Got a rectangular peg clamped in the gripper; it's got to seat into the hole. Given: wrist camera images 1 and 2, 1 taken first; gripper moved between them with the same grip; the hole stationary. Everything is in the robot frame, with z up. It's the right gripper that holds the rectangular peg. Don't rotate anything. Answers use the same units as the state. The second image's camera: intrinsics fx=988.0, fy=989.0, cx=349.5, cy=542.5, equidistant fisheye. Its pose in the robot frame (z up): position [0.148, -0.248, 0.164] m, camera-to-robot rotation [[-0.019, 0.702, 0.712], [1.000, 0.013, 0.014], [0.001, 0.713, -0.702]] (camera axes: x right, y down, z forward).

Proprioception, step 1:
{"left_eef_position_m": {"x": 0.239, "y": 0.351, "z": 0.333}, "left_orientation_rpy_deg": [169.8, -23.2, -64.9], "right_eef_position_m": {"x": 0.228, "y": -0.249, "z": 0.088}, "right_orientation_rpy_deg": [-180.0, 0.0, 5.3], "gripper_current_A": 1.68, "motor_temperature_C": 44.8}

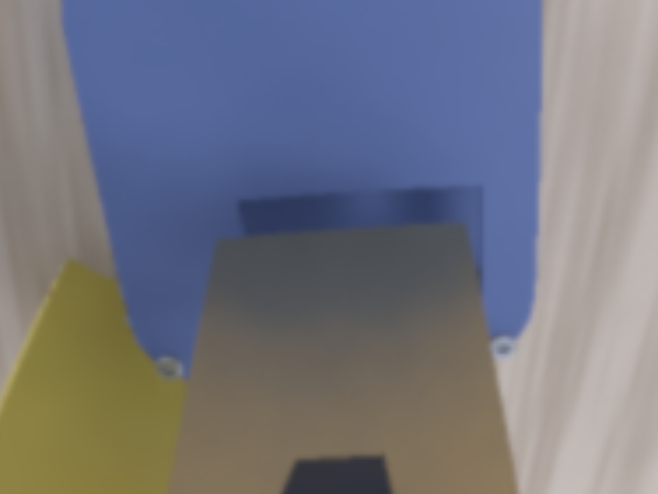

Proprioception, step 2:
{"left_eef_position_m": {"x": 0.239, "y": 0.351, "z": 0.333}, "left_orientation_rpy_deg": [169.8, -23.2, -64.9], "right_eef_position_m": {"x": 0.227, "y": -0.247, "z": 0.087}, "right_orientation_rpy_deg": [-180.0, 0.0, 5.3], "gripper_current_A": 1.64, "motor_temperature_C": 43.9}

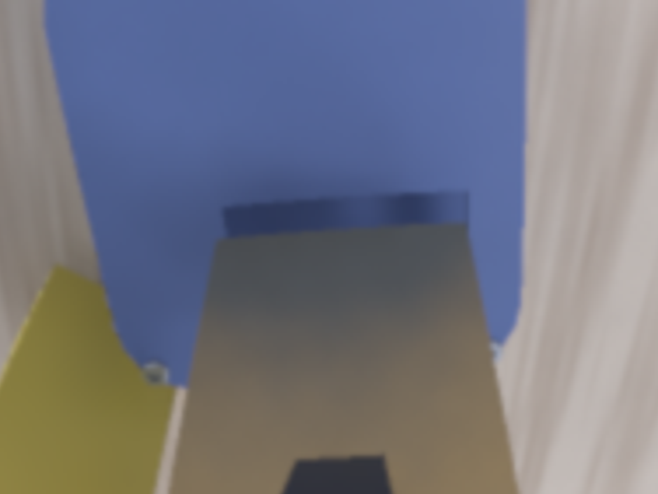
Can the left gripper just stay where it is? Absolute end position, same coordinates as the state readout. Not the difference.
{"x": 0.239, "y": 0.351, "z": 0.333}
